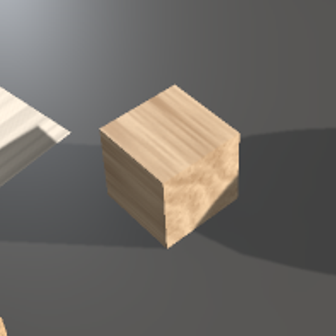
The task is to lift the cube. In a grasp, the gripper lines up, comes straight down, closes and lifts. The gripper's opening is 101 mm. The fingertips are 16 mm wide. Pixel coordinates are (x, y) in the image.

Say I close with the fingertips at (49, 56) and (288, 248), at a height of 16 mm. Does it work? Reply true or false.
true
